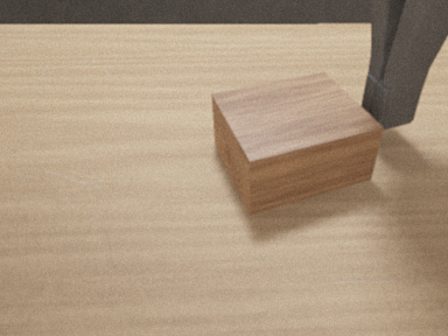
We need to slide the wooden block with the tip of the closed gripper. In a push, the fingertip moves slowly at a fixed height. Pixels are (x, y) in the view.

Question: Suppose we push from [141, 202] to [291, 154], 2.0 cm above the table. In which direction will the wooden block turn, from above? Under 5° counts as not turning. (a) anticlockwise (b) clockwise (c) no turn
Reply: a
